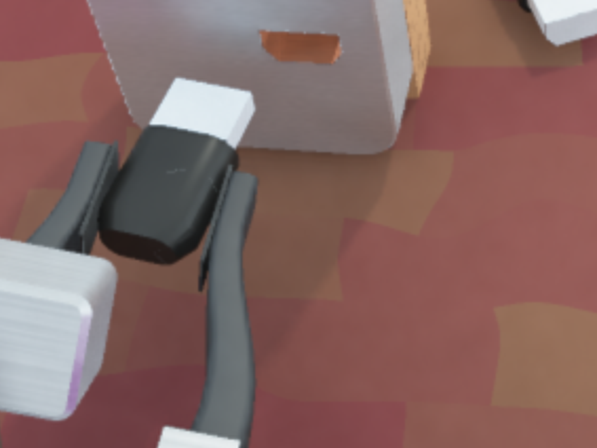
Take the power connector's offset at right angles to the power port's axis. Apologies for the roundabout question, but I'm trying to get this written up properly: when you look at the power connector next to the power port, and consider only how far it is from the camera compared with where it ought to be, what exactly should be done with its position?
Move it closer to the camera
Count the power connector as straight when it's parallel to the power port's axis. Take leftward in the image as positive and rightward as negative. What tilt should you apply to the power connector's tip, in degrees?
7°
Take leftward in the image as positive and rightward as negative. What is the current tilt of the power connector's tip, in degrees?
-7°
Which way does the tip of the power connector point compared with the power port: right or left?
Right
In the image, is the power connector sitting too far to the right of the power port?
No
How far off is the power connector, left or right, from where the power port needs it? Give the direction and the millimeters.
17.7 mm left
